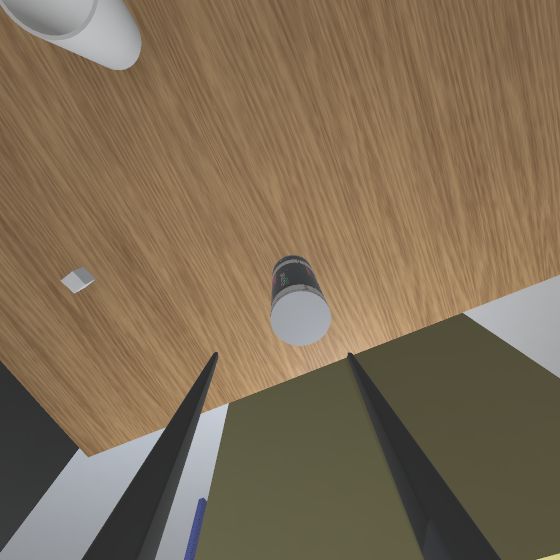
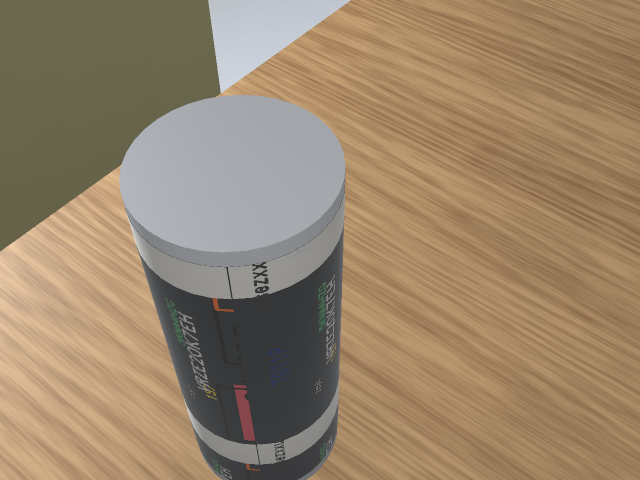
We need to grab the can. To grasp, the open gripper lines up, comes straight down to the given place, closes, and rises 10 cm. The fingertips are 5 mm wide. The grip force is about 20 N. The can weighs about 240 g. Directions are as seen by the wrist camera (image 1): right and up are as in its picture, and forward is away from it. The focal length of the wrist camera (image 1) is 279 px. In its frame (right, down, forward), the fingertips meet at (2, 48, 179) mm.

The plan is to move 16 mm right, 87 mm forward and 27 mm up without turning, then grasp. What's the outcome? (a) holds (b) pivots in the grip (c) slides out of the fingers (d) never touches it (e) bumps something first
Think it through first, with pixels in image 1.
Open fingertips: (255, 301) and (342, 302)
Their height above the table: 109 mm
Way in: clear.
The fingers overlap it by 25 mm from their tips.
Width at the pads: 52 mm
Once gripped, the pads press on it about 5° from head-on.
Weight: about 240 g
Center of mass: (295, 292), 6 mm horizontally from the middle of where it's gripped
The pads can hold that.
Answer: a
